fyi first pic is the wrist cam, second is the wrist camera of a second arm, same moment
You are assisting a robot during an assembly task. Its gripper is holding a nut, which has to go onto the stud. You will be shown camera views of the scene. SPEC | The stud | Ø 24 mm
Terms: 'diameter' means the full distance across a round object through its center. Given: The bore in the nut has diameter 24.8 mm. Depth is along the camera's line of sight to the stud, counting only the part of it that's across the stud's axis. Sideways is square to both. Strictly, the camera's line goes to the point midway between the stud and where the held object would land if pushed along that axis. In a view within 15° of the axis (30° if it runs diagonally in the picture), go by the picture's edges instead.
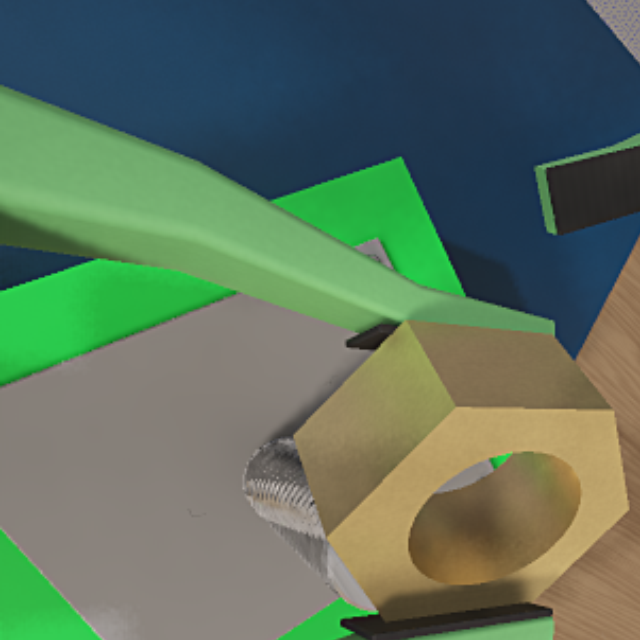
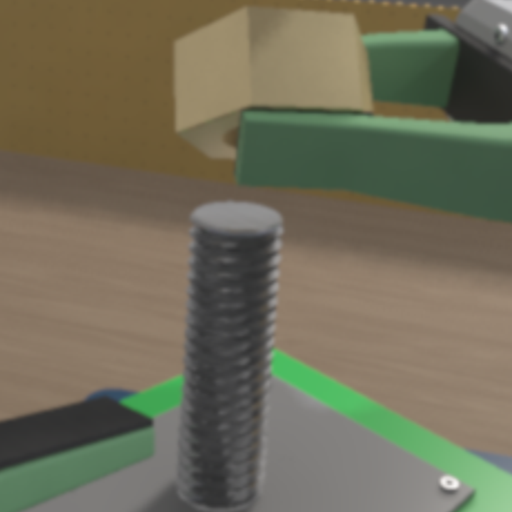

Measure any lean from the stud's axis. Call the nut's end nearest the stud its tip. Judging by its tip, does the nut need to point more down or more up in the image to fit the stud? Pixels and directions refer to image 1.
down

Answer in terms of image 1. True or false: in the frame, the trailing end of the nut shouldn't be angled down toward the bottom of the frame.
True

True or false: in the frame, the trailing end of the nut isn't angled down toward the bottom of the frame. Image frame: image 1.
False

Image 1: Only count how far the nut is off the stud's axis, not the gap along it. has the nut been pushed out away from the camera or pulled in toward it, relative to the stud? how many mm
pulled in toward the camera, 15 mm

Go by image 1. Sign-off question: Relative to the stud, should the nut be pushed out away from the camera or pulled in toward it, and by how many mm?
Out away from the camera, 15 mm

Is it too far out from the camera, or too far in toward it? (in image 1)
Too far in toward the camera, 15 mm.

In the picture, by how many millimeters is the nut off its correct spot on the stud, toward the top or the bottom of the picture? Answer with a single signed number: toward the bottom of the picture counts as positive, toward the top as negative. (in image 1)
-22 mm

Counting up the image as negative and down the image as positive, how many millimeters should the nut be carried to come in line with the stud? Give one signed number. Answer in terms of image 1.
+22 mm

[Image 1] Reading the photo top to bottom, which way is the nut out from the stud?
Toward the top
